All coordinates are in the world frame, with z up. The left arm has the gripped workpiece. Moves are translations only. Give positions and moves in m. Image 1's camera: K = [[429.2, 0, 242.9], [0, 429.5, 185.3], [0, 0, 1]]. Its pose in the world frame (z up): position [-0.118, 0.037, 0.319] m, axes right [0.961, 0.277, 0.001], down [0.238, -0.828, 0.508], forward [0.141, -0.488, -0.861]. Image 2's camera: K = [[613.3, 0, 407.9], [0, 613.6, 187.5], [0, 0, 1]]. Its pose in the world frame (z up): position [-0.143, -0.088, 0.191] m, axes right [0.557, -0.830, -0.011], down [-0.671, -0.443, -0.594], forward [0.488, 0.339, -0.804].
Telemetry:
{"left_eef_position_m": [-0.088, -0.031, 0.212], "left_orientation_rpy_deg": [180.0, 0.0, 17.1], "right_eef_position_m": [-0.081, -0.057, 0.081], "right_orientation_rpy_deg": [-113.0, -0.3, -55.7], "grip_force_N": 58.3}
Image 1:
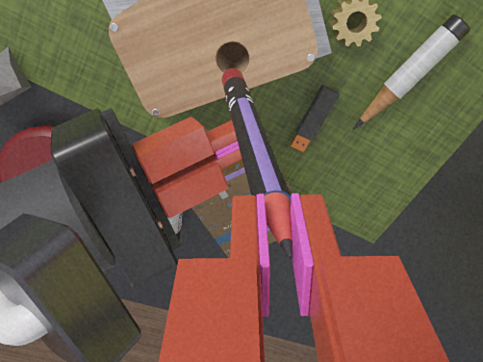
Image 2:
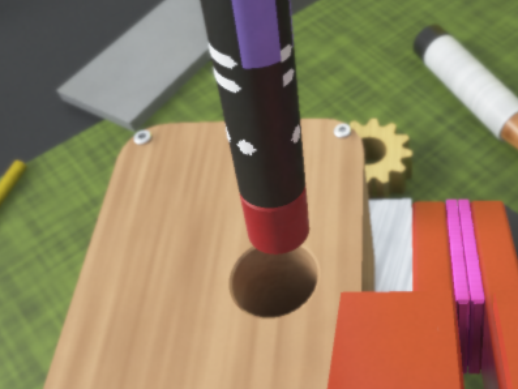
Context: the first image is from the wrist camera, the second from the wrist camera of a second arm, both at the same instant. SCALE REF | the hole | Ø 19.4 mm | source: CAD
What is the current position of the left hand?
[-0.088, -0.031, 0.212]
